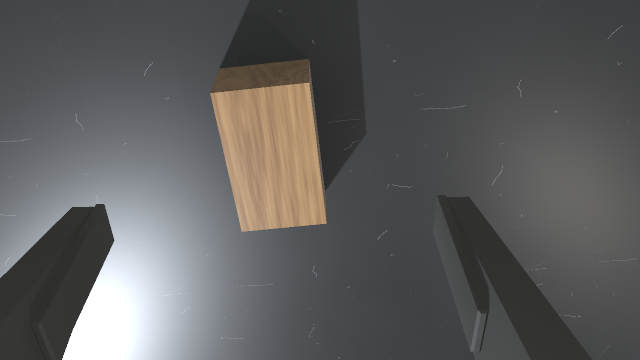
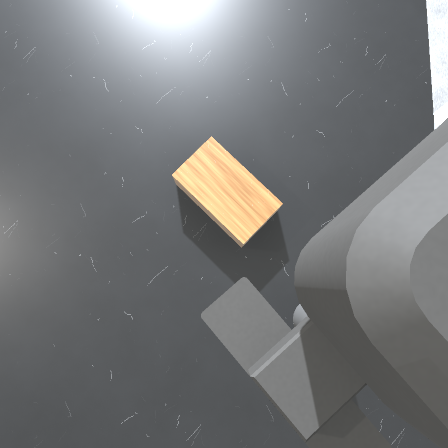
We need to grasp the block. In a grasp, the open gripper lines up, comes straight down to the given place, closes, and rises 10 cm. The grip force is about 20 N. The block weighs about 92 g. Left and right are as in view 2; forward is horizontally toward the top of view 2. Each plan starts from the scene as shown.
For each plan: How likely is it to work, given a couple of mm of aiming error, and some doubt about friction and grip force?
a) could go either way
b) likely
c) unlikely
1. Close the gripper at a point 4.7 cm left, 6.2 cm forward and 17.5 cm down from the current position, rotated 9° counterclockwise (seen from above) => a
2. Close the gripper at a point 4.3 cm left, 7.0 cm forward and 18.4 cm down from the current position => b
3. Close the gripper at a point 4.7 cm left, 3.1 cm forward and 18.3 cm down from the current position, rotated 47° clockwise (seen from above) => c
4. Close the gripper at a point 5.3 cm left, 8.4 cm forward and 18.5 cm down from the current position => b
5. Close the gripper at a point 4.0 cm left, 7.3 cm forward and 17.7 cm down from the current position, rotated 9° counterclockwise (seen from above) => b
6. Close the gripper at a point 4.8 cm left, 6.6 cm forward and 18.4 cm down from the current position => b
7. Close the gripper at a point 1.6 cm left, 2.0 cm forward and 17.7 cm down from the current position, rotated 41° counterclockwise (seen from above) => c
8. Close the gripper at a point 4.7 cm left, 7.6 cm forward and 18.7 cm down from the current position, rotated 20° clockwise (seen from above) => b
